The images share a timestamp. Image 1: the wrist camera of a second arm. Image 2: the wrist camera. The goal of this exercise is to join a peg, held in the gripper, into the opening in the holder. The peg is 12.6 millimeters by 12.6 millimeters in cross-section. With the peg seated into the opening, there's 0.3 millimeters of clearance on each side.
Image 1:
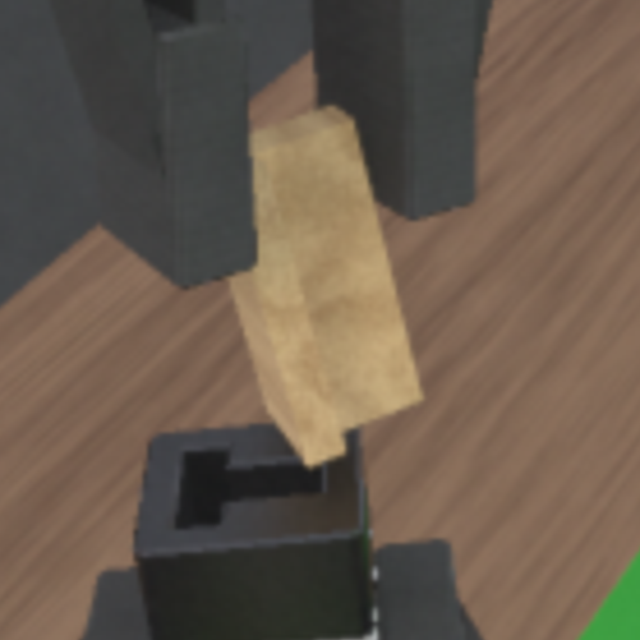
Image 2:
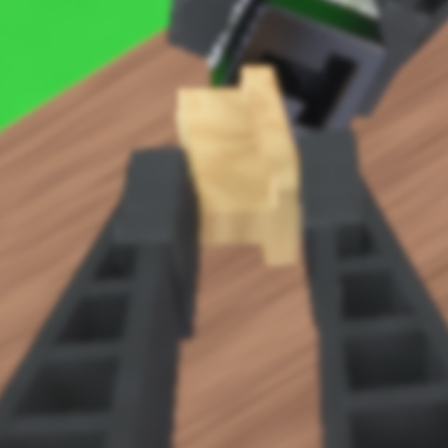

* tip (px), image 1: (350, 413)
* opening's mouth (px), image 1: (250, 479)
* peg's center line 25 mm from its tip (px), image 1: (283, 166)
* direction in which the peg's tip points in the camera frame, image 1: [0.21, 0.84, 0.49]
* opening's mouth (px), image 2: (298, 85)
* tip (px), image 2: (222, 104)
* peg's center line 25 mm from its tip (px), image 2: (247, 213)
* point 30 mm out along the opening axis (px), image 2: (313, 203)
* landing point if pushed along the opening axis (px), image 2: (222, 96)
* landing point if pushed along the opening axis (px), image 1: (352, 435)
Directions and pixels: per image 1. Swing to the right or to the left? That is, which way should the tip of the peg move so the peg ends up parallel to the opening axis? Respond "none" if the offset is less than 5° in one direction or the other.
left
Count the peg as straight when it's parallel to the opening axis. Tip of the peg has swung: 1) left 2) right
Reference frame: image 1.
2
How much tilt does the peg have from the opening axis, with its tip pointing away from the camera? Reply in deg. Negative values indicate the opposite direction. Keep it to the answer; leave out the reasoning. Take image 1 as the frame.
-2
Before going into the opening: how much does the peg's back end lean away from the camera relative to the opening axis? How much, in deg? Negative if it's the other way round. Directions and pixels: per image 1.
+2
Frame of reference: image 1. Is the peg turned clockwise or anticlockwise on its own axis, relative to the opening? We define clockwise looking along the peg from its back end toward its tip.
anticlockwise
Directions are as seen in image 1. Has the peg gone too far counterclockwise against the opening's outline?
Yes
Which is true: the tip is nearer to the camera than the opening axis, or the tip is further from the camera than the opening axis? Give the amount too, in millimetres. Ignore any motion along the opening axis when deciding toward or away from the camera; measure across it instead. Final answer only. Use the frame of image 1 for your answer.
further, 5.2 mm
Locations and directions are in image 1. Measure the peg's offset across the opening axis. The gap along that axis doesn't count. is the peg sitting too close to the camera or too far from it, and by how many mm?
too far from the camera, 5.2 mm
